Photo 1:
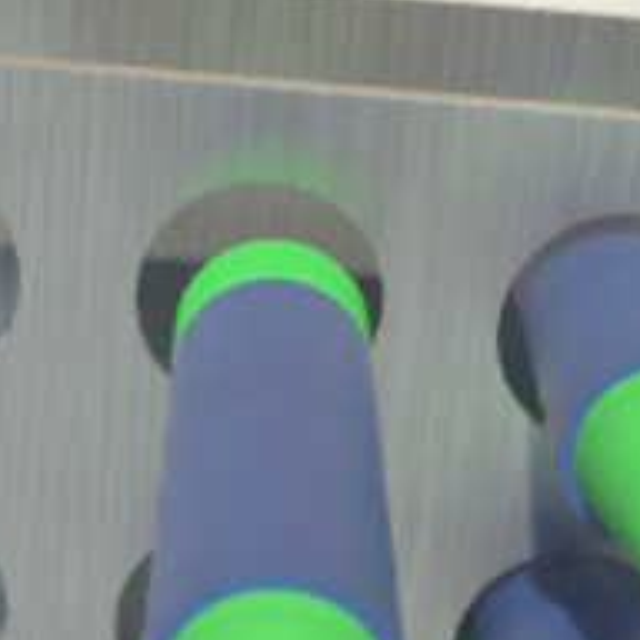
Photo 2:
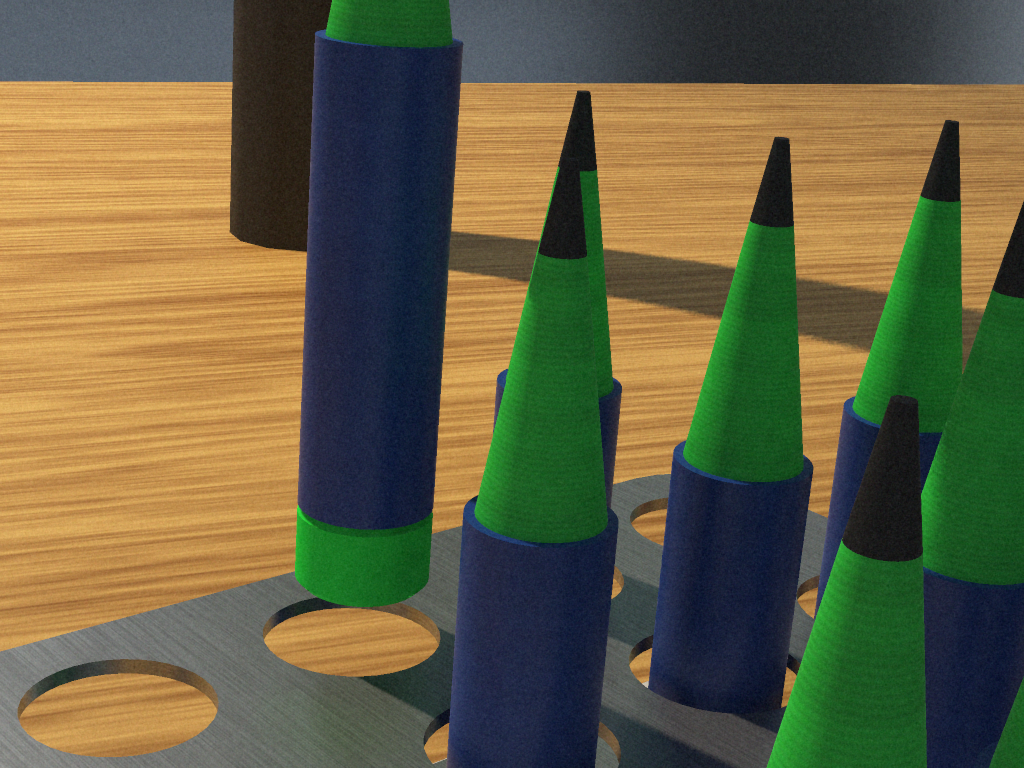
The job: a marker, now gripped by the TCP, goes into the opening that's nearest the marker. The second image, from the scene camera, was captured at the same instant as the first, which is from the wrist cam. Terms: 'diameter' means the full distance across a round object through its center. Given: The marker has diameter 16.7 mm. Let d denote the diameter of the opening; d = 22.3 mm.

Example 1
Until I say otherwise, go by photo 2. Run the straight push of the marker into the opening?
Yes. It's lined up and straight, so guide it straight in.
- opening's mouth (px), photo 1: (259, 304)
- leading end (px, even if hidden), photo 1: (272, 331)
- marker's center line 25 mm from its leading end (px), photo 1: (272, 439)
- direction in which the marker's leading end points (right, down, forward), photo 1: [0.01, -0.49, 0.87]
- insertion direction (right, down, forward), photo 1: [0.02, -0.49, 0.87]
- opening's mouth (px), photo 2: (352, 633)
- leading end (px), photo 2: (361, 581)
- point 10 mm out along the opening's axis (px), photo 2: (355, 561)
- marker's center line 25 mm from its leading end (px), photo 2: (371, 391)
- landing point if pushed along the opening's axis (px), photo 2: (359, 631)
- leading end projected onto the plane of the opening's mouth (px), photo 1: (272, 304)
